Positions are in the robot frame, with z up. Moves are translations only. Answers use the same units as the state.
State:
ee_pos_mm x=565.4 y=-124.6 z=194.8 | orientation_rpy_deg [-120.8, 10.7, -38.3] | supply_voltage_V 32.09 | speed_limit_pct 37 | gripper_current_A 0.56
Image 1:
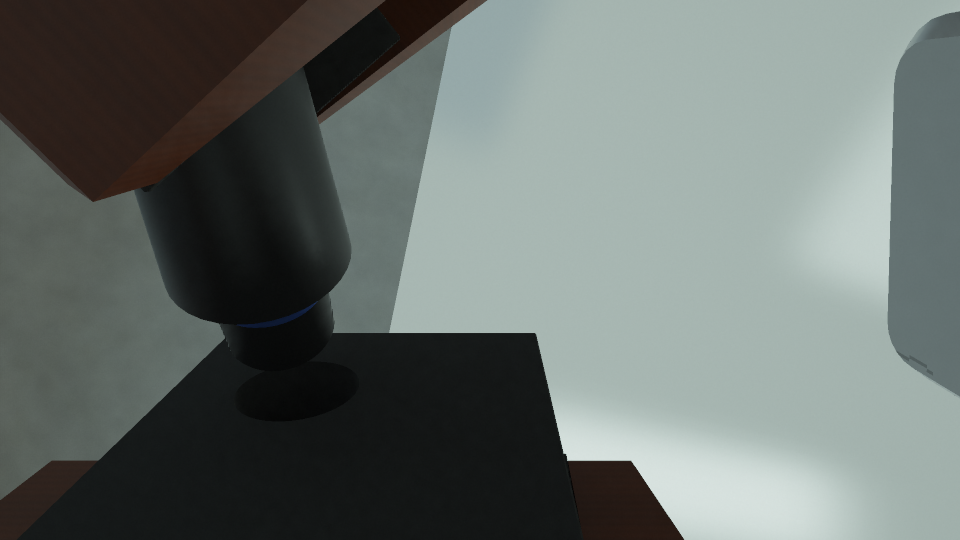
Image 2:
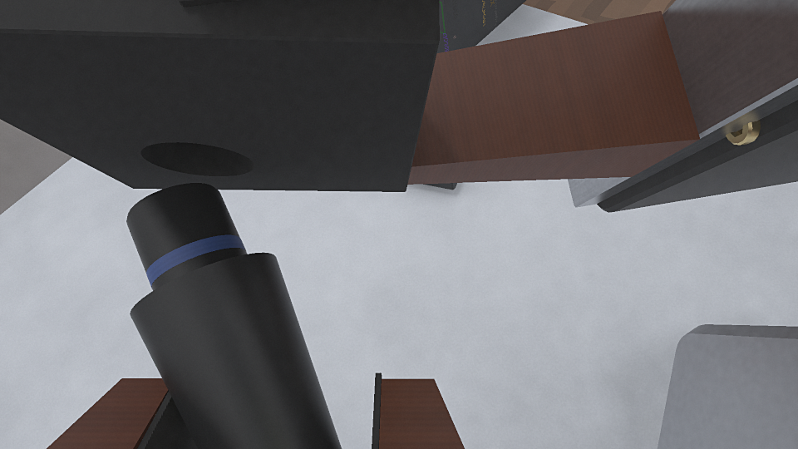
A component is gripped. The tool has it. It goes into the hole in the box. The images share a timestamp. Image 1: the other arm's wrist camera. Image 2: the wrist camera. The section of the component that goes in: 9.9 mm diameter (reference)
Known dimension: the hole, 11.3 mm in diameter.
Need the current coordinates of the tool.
x=565.4 y=-124.6 z=194.8
